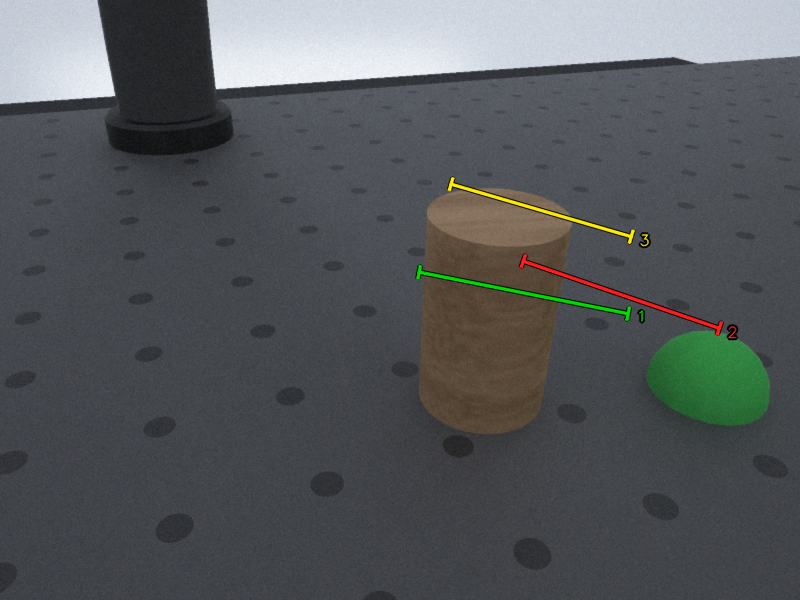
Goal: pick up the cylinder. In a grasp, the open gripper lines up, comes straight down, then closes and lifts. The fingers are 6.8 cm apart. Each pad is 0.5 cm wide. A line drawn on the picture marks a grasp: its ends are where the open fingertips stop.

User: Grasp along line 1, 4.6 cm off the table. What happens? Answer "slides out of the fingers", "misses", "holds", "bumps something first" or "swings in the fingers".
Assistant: holds
